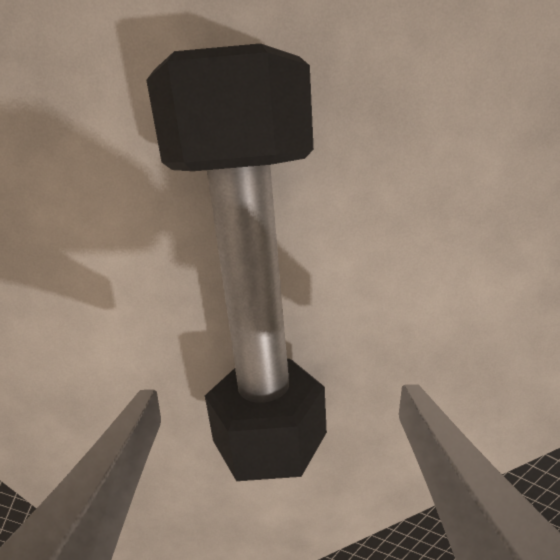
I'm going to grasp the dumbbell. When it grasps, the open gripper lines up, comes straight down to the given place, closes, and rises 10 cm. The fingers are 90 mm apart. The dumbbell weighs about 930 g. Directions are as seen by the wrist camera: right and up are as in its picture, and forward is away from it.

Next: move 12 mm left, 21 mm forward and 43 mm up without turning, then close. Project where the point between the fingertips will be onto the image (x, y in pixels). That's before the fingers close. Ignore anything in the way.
(251, 286)

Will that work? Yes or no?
Yes
